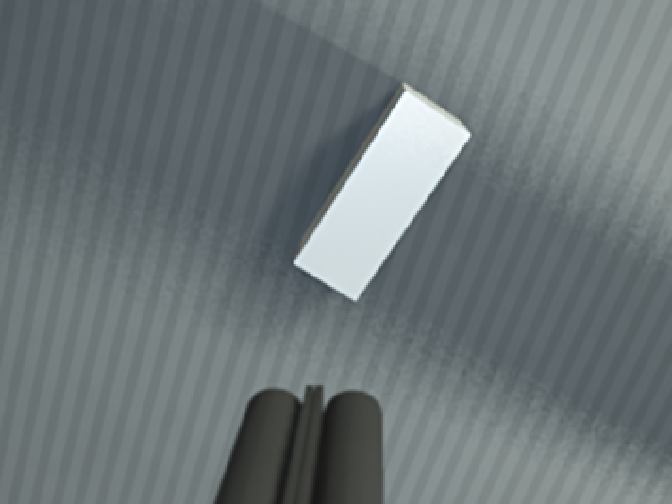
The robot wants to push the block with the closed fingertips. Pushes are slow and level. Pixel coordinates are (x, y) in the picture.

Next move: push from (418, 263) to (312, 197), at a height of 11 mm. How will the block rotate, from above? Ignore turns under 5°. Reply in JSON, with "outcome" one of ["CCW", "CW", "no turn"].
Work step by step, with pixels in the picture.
In the picture, it goes mostly left.
The center of mass is at (379, 190).
The push's line passes below the center of mass.
Pushing left, below the center of mass, turns it clockwise.
Answer: {"outcome": "CW"}
